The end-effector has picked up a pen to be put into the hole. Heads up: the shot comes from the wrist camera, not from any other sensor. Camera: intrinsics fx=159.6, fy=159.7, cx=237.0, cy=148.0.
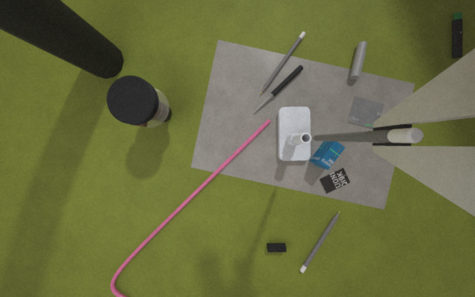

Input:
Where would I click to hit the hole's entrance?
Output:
[306, 138]
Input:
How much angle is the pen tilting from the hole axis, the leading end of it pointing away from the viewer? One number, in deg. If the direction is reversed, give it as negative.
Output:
+5
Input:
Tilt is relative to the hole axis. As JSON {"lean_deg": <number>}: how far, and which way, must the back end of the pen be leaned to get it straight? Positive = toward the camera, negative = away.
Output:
{"lean_deg": -5}
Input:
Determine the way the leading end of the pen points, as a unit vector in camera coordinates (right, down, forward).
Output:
[0.09, -0.06, 0.99]
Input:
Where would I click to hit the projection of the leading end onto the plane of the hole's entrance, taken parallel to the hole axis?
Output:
[307, 138]
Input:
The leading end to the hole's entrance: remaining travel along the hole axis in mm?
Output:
Unclear at this size: probably 0 to 21 mm. A closer look would help.
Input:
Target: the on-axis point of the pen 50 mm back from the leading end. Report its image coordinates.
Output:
[332, 137]
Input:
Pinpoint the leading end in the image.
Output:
[312, 138]
